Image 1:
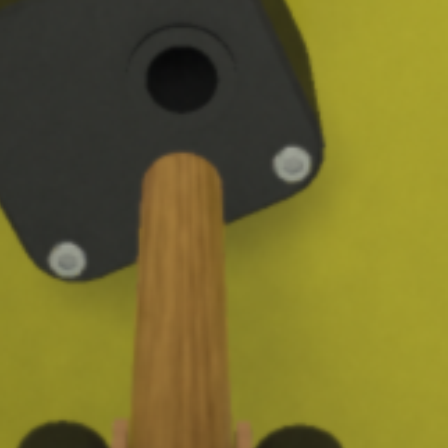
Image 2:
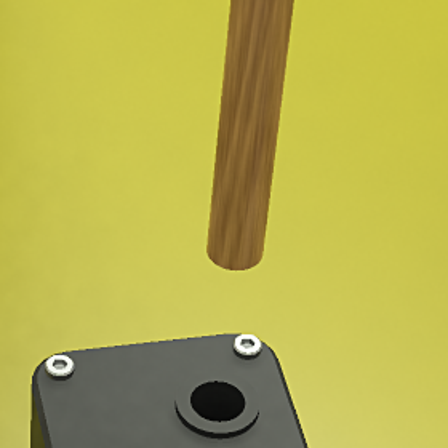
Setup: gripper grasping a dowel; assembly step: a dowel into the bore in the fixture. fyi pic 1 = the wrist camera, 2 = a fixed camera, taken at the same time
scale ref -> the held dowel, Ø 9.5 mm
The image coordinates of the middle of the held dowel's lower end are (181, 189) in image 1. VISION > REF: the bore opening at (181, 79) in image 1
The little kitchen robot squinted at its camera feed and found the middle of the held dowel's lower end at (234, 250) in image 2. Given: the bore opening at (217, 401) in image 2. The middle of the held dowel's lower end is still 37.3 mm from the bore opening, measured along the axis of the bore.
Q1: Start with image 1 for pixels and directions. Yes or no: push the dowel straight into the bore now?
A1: Yes. It's lined up and straight, so guide it straight in.
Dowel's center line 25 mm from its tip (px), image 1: (181, 283)
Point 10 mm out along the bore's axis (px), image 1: (181, 106)
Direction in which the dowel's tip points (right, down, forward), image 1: [-0.01, -0.42, 0.91]
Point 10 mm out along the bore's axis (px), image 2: (222, 362)
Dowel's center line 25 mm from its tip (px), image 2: (247, 136)
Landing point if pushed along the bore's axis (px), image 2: (217, 402)
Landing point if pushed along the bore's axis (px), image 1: (182, 80)
